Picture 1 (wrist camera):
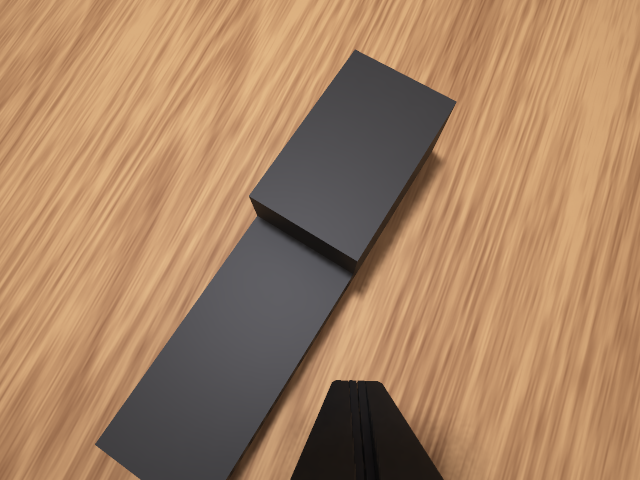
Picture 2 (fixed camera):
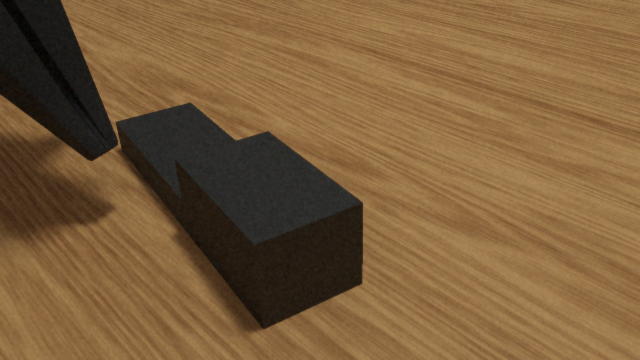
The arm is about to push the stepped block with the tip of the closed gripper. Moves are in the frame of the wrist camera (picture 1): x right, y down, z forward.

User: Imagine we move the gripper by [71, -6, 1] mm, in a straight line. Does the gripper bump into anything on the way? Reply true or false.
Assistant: false

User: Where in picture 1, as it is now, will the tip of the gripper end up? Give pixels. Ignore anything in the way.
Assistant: [591, 363]

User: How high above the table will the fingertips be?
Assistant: 31 mm

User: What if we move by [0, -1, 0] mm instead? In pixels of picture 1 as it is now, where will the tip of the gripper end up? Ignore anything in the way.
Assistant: [356, 382]
